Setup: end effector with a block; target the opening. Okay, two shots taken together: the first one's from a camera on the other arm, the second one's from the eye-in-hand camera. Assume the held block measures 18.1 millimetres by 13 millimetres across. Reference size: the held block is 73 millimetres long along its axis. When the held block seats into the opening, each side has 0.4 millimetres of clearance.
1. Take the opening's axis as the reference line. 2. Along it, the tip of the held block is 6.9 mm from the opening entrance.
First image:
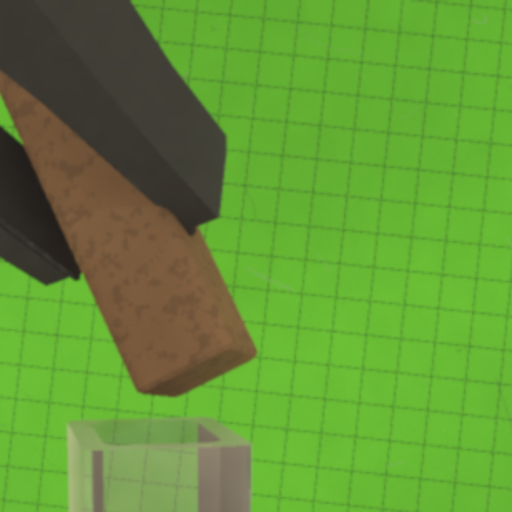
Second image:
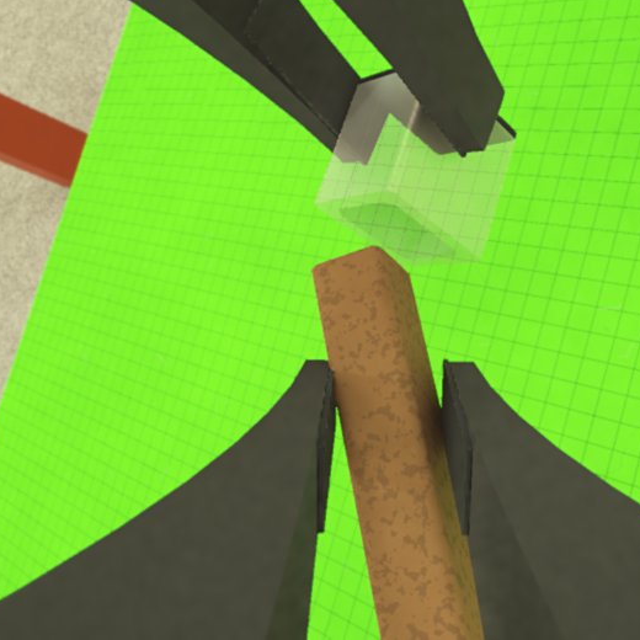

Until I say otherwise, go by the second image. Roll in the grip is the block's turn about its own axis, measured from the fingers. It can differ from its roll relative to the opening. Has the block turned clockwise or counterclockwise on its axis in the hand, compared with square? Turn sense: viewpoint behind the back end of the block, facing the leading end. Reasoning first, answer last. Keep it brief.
Across its leading end, its midline runs from (331, 280) to (393, 259)
Square in the fingers, that would run from (328, 276) to (395, 264)
So it's rolled about 21° counterclockwise
Answer: counterclockwise

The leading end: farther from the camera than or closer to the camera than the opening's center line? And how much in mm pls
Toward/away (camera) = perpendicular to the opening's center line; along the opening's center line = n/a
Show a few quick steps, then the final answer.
The second image: leading end at (361, 270), opening at (397, 232)
The first image: leading end at (201, 374), opening at (152, 431)
Let g be the gap along the axis, d the offset away from the second image's camera, and s the offset to the right in the second image
s ≈ -3.9 mm
In the second image it looks 8.1 mm out along the axis: 0.92 g + 0.39 d + 0.01 s = 8.1
In the first image it looks 6.0 mm across the axis (right is positive): 0.67 d - 0.75 s = 6.0
Solving: g = 6.9 mm, d = 4.6 mm
Answer: 4.6 mm farther

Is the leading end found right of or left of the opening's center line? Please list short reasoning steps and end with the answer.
Leading end at (361, 270), opening at (397, 232)
Gap along the axis ≈ 6.9 mm
Pushed straight in, it lands at (373, 235)
Its miss has a component of 22.5 px left
Scale that way ≈ 5.73 px/mm
Offset = 22.5 / 5.73 = 3.9 mm
Answer: left

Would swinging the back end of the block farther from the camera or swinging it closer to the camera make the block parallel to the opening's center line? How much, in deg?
6° farther

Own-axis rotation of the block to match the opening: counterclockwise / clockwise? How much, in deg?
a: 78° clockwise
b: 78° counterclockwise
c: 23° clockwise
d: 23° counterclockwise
d

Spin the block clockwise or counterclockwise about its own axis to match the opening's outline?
counterclockwise

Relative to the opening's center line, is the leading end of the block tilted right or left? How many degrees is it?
28° left

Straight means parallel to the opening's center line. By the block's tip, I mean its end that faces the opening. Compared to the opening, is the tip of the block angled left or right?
Left.
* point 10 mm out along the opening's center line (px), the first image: (152, 350)
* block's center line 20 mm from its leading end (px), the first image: (134, 230)
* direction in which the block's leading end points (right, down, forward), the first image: [0.41, 0.90, -0.12]
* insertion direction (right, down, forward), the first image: [0.01, 0.99, 0.15]
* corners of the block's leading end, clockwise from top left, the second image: (310, 266), (375, 243), (408, 273), (349, 293)
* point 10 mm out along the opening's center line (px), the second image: (380, 285)
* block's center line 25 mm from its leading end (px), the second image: (390, 408)
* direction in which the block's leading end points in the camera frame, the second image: [-0.19, -0.92, 0.35]
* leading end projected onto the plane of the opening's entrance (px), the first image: (201, 430)
